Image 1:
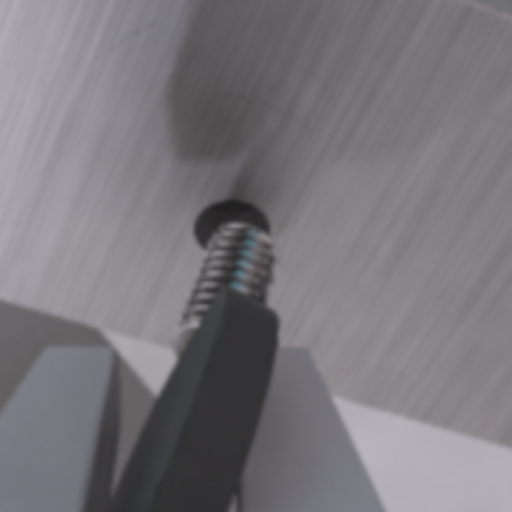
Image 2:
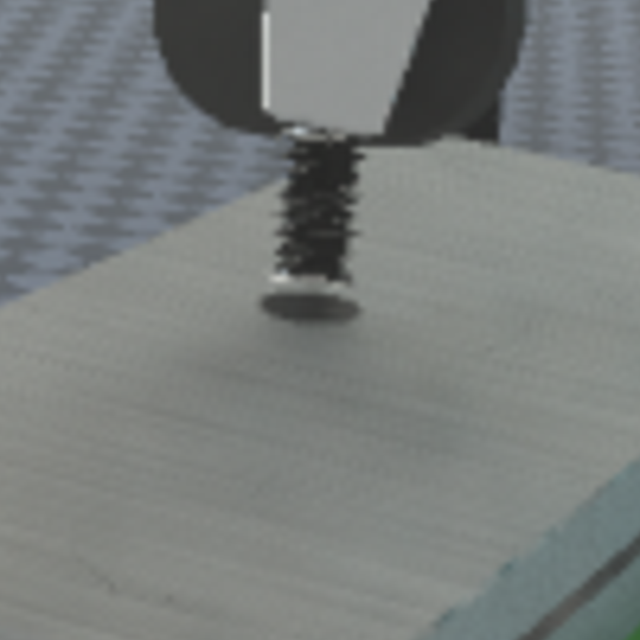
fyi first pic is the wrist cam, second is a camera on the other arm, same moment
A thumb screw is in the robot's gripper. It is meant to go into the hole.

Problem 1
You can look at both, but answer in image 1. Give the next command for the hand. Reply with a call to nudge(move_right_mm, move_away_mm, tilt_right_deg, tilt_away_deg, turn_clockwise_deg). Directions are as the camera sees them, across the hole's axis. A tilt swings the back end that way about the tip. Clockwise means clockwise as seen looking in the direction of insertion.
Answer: nudge(-1.6, 0.0, 16, 0, 0)
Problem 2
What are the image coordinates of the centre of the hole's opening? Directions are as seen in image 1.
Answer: (231, 230)
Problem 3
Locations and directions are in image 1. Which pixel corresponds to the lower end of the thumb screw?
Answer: (246, 250)
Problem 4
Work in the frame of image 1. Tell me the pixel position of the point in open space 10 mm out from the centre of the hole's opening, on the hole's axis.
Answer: (230, 312)
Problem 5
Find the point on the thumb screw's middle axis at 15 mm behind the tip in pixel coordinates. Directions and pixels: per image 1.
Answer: (200, 384)
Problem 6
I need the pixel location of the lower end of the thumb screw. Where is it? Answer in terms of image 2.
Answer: (311, 282)
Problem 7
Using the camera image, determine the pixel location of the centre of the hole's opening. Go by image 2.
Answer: (310, 307)
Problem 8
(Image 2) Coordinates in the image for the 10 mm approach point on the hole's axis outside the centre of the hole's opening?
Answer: (319, 192)
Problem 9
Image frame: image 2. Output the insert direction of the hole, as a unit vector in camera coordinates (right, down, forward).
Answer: [-0.10, 0.95, 0.28]
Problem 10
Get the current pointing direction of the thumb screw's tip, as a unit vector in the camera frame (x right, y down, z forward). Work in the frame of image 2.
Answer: [-0.10, 1.00, 0.00]
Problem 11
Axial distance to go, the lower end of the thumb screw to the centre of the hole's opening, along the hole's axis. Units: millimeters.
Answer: 2.7 mm
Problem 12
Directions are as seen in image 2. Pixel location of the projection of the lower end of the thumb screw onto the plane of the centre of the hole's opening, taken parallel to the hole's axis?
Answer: (308, 313)
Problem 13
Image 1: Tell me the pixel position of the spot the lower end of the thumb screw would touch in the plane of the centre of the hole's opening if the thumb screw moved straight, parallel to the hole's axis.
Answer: (245, 230)
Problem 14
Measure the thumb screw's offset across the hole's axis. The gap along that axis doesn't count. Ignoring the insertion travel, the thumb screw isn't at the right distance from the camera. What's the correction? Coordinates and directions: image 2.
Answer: Move it farther from the camera.
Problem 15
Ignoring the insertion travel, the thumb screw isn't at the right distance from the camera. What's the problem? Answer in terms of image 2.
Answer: It's too close to the camera.
